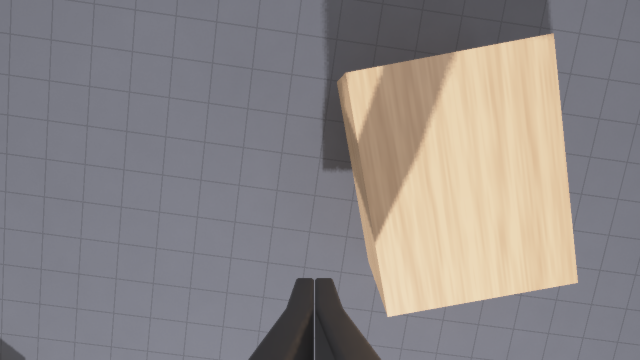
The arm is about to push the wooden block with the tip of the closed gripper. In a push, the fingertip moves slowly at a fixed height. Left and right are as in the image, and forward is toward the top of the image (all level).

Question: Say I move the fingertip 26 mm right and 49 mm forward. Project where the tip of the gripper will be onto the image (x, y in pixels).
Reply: (399, 159)

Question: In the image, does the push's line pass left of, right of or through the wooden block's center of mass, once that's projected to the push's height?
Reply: Left of it

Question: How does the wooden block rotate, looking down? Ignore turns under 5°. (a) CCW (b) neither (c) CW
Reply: c

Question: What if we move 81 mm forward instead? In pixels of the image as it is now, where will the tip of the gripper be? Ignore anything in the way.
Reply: (313, 51)
